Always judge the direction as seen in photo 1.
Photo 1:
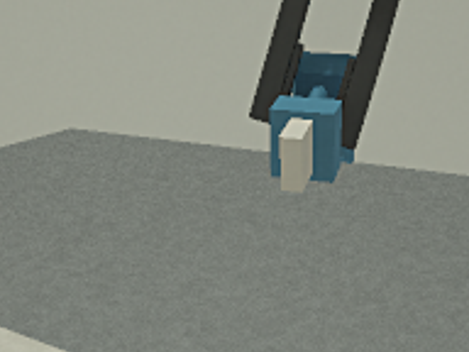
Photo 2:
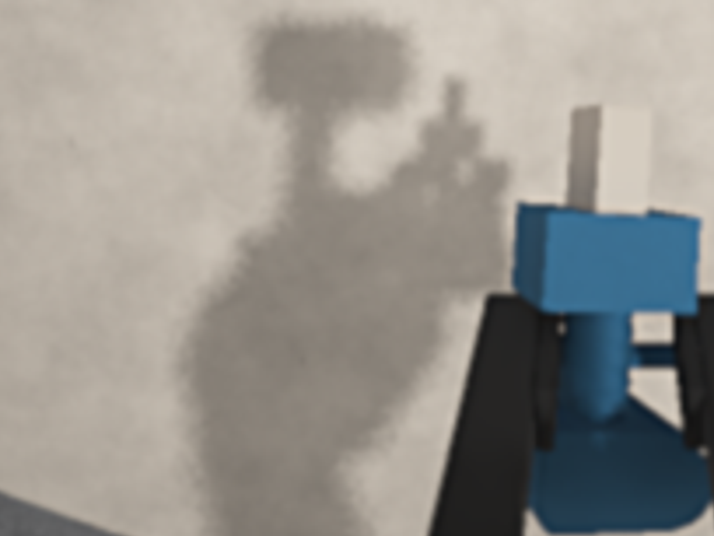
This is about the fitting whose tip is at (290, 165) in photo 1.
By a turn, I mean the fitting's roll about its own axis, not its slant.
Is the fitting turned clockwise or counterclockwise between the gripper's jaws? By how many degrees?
Counterclockwise, 15°
